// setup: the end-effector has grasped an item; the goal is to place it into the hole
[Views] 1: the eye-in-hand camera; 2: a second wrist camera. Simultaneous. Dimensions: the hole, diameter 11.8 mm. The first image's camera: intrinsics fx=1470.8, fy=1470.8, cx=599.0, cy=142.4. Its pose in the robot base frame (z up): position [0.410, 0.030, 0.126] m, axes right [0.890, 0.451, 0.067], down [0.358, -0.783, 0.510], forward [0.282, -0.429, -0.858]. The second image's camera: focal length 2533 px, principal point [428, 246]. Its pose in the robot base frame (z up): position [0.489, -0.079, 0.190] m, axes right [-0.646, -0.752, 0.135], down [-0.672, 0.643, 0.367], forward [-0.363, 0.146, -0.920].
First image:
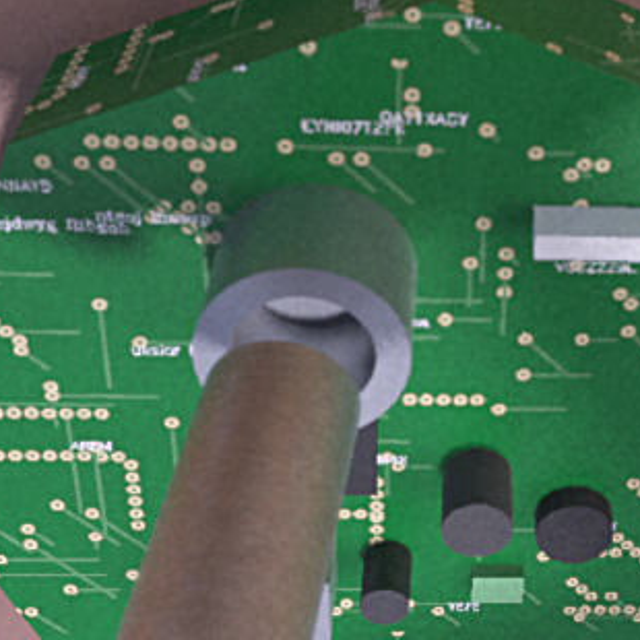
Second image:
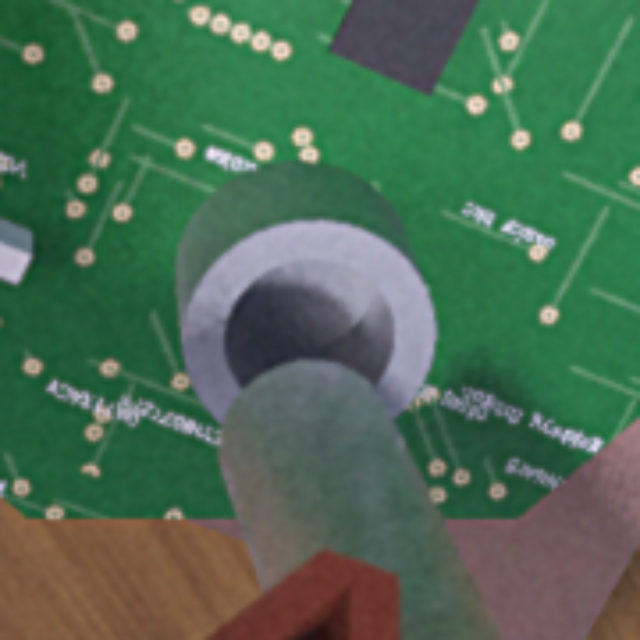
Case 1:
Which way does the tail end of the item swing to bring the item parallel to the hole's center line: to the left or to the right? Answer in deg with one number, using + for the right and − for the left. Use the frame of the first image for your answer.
4

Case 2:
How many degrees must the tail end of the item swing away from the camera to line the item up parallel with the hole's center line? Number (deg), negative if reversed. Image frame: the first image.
-3

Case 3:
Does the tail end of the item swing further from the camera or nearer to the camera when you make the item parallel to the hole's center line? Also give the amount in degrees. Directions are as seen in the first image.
nearer, 3°

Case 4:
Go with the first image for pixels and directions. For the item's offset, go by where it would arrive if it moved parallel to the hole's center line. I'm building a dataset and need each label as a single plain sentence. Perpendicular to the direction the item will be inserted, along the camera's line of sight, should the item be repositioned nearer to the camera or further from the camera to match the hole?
It should be repositioned further from the camera.

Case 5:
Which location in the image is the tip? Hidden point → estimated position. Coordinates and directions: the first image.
[284, 394]

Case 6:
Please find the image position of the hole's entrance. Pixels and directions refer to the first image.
[302, 356]

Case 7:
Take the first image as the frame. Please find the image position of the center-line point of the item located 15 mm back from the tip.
[240, 553]

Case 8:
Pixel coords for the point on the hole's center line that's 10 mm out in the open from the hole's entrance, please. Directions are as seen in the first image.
[288, 442]

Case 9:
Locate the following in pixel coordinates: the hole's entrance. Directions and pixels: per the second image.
[309, 339]

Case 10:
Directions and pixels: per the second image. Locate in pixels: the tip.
[303, 437]

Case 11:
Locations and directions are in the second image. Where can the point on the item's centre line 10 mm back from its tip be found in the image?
[332, 506]

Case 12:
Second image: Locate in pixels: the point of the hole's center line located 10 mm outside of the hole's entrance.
[324, 401]

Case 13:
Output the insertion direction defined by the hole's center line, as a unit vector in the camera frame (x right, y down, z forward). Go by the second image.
[-0.14, -0.37, 0.92]

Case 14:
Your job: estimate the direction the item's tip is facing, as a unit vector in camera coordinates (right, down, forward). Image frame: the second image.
[-0.22, -0.35, 0.91]

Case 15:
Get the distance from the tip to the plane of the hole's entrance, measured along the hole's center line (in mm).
8.6 mm

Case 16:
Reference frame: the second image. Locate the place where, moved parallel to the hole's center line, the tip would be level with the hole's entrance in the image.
[292, 382]

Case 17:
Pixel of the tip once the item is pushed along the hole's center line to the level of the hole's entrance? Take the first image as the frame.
[297, 322]
